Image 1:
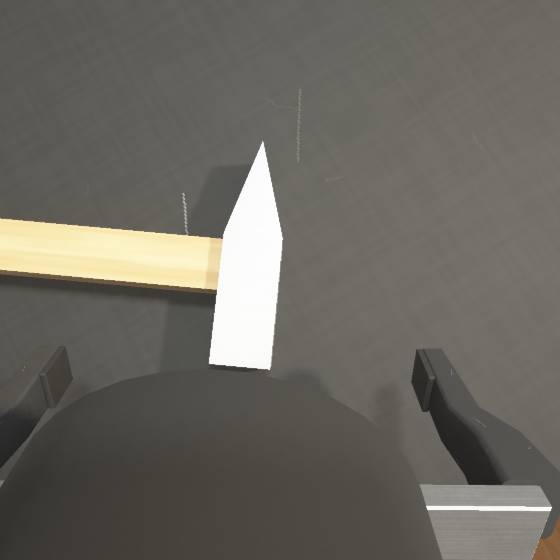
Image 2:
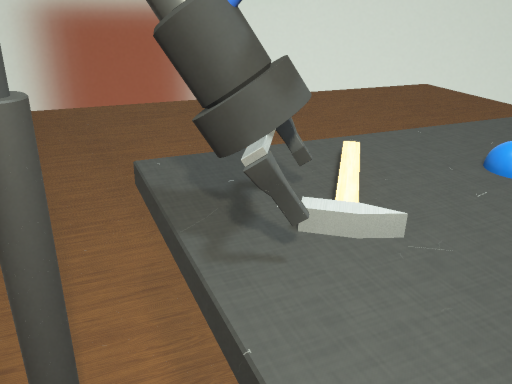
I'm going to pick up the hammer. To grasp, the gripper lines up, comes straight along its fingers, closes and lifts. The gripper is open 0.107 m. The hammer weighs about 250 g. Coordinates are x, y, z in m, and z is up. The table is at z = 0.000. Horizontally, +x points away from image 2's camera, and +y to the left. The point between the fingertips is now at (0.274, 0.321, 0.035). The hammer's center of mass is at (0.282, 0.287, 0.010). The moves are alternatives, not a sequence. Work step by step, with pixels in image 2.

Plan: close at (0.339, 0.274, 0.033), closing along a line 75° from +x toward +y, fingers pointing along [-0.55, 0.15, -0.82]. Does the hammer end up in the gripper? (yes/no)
Open fingertips: (290, 155) and (408, 168)
Their height above the table: 0.033 m
Way in: clear.
Between the pads: nothing. They close 0.017 m short of it.
Answer: no

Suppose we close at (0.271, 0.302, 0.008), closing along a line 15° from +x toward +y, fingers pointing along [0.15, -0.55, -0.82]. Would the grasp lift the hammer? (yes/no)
Open fingertips: (302, 192) and (355, 253)
Their height above the table: 0.008 m
Way in: clear.
The fingers overlap it by 0.020 m from their tips.
Width at the pads: 0.030 m
Once gripped, the pads press on it head-on.
Weight: about 250 g
Center of mass: (342, 211)
The pads can hold that.
Answer: yes

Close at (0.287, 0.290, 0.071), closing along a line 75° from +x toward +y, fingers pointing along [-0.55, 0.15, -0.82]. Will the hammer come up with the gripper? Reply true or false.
Open fingertips: (277, 131) and (417, 144)
Their height above the table: 0.071 m
Way in: clear.
Between the pads: nothing. They close 0.056 m short of it.
Answer: false

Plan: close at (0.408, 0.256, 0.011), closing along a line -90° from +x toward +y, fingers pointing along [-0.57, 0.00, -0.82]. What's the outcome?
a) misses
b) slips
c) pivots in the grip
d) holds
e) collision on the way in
Open fingertips: (300, 158) and (400, 160)
Their height above the table: 0.011 m
Way in: clear.
The fingers overlap it by 0.010 m from their tips.
Width at the pads: 0.022 m
Once gripped, the pads press on it about 10° from head-on.
Weight: about 250 g
Center of mass: (342, 211)
That's more twist than the pads can resist.
Answer: c
